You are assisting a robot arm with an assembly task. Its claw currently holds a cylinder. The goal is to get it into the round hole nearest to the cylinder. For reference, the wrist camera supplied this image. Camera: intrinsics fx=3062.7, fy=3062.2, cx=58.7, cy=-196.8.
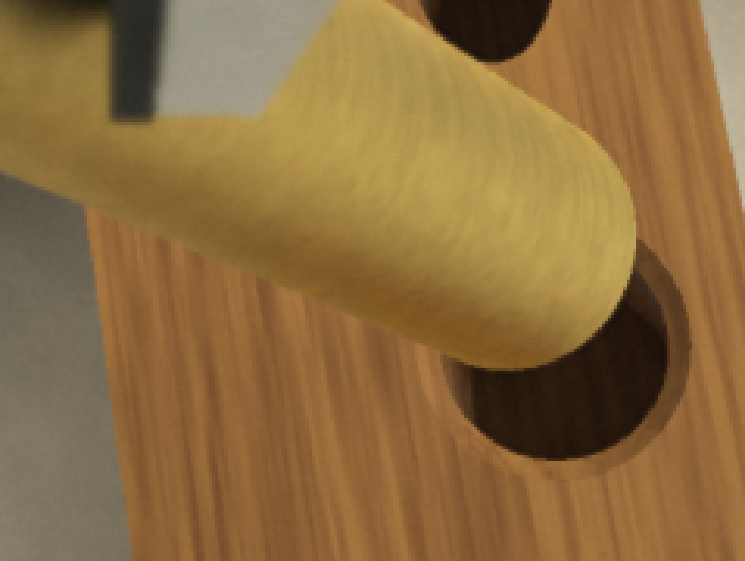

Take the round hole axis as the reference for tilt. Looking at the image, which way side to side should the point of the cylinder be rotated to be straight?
Left

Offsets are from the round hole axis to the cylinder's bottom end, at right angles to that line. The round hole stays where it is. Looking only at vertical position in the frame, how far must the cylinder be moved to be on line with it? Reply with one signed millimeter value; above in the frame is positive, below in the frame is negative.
-1 mm

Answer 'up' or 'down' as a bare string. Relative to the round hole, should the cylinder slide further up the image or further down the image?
down
